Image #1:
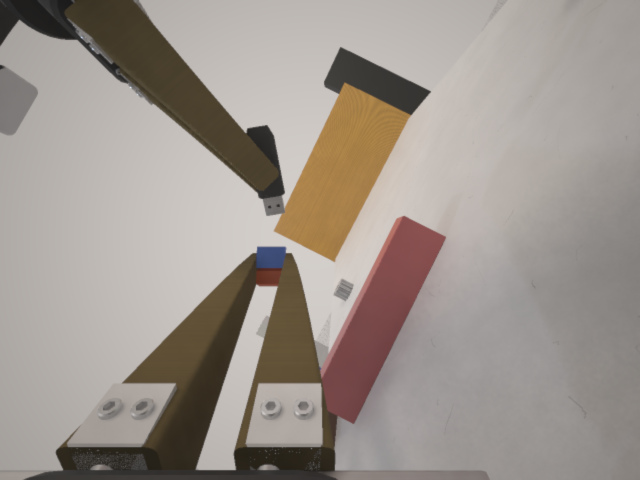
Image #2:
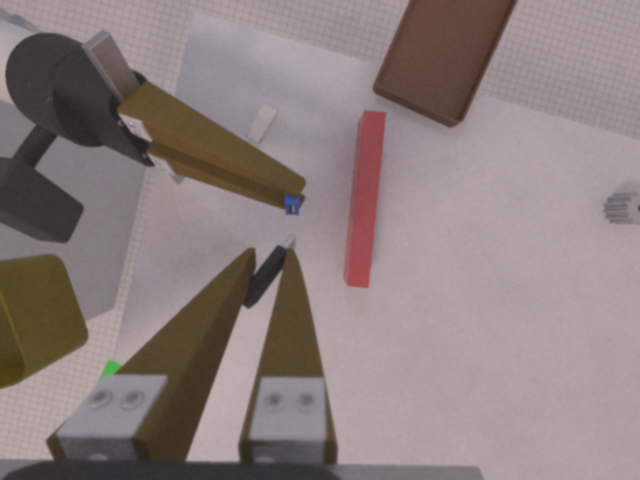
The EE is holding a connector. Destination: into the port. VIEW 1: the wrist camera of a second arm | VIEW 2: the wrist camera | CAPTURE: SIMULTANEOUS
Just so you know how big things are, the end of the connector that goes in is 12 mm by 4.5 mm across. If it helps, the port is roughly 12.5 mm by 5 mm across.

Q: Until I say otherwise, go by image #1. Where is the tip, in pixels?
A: [275, 213]
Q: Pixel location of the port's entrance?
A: [271, 246]
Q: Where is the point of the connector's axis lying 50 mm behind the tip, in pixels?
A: [258, 130]
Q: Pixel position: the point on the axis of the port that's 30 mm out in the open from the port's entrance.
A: [272, 199]
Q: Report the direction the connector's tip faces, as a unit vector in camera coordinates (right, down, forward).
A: [0.14, 0.89, 0.43]
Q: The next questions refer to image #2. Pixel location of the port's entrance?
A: [292, 209]
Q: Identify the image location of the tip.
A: [293, 239]
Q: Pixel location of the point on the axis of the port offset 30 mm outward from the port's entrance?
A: [290, 250]
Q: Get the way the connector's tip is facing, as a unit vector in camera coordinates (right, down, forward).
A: [0.51, -0.71, 0.49]
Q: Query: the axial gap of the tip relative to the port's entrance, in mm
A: 21.1 mm
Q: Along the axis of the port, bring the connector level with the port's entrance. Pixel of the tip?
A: [294, 210]
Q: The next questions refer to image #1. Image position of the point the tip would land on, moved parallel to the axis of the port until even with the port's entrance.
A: [275, 247]
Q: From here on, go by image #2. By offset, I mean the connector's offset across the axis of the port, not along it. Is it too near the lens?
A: No
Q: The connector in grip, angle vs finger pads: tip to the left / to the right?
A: right
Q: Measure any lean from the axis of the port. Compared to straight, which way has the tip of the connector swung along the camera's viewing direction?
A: Away from the camera
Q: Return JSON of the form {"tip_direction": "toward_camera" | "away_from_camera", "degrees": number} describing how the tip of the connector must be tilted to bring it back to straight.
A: {"tip_direction": "toward_camera", "degrees": 8}
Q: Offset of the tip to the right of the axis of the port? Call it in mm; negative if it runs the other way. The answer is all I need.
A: 1.7
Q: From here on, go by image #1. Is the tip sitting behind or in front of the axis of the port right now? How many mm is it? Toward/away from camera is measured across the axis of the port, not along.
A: behind, 1.4 mm
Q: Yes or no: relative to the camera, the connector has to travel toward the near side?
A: Yes
